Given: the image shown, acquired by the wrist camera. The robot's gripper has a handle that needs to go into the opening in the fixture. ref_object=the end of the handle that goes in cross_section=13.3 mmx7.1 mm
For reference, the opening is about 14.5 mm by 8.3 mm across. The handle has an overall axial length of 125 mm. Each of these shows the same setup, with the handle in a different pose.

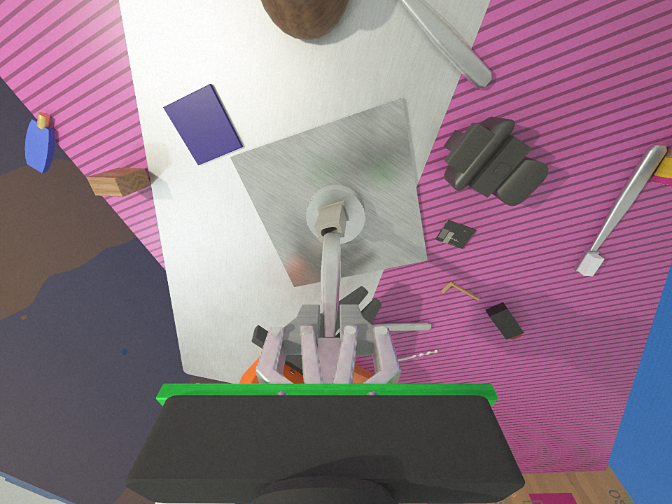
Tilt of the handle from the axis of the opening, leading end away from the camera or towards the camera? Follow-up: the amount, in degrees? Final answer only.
towards, 3 degrees

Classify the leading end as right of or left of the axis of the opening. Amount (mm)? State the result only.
right, 2 mm

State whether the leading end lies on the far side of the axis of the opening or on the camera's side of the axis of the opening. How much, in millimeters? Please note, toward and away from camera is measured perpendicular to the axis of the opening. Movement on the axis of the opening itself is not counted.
0 mm

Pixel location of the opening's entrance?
(329, 232)

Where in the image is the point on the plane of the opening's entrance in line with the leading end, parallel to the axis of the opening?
(332, 233)

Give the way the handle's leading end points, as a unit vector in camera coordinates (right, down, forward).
[0.00, -0.59, 0.81]

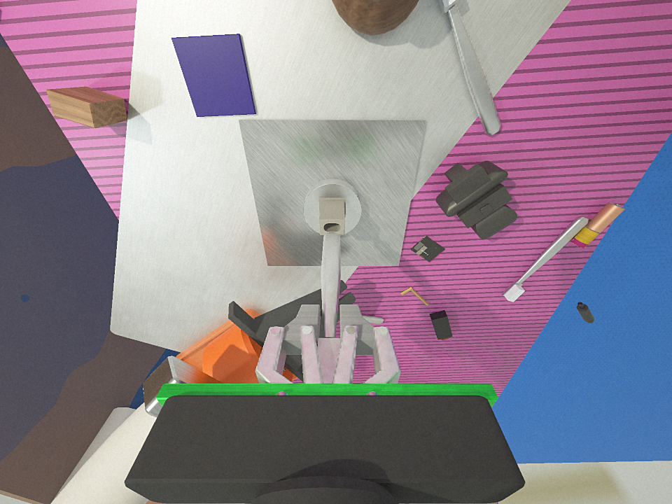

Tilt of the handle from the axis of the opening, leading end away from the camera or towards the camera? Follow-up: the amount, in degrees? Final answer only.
0 degrees

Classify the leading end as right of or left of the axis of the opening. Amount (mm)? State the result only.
0 mm

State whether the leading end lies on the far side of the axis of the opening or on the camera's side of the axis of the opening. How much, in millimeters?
0 mm

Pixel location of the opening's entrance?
(332, 227)

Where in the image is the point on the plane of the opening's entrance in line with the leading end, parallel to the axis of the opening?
(332, 227)

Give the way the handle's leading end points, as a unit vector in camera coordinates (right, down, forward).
[0.00, -0.59, 0.81]

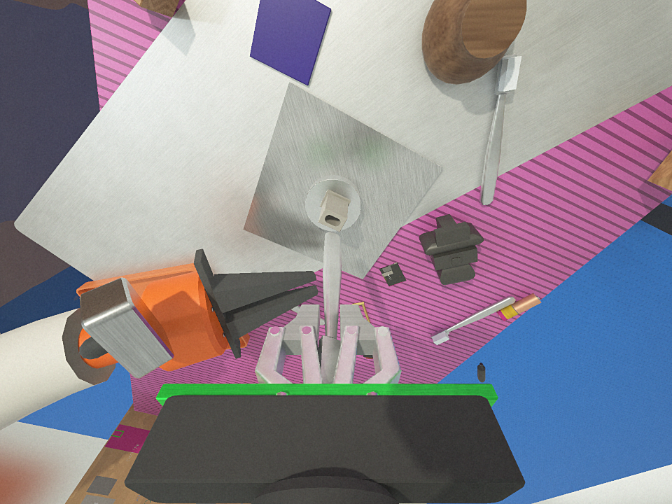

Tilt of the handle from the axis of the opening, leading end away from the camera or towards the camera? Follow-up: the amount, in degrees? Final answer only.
towards, 1 degree

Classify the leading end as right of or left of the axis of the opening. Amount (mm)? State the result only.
right, 2 mm

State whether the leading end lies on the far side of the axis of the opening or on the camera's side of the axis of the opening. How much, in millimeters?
far side, 1 mm

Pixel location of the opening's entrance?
(332, 220)

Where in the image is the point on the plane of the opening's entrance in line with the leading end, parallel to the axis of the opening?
(334, 222)

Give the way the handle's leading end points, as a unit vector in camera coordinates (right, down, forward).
[0.00, -0.59, 0.81]

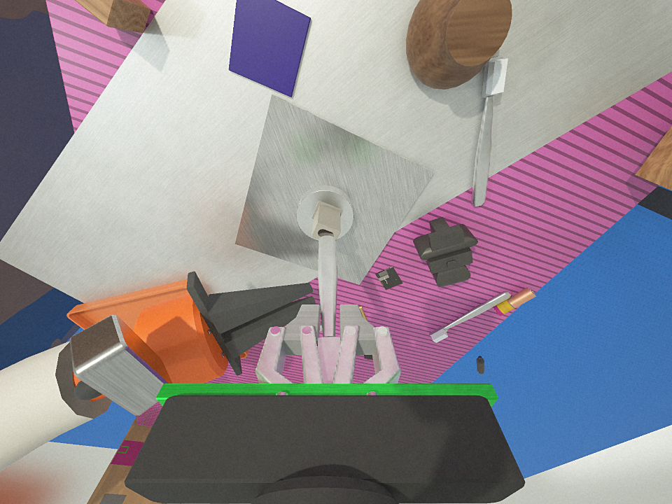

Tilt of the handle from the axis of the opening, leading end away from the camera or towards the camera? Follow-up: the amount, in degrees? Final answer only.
away, 2 degrees

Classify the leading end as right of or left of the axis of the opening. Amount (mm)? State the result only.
right, 1 mm

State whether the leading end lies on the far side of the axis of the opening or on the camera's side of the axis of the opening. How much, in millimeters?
camera's side, 4 mm

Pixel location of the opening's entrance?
(325, 234)

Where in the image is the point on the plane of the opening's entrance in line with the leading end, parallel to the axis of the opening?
(327, 230)

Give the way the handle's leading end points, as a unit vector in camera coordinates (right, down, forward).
[-0.04, -0.56, 0.83]

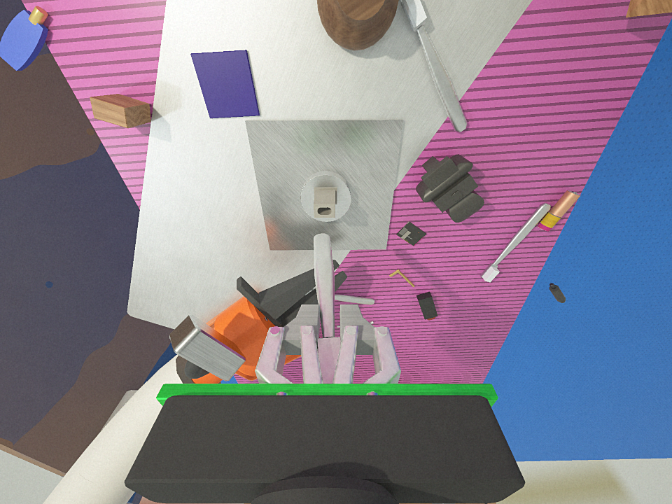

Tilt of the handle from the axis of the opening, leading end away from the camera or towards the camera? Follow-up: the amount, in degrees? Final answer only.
away, 1 degree

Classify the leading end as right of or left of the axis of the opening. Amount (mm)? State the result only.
left, 1 mm

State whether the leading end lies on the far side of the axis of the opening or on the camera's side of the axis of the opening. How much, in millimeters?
camera's side, 5 mm

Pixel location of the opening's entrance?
(324, 211)

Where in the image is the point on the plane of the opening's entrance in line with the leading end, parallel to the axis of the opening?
(324, 206)

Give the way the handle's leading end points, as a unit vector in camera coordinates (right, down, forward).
[-0.08, -0.57, 0.81]
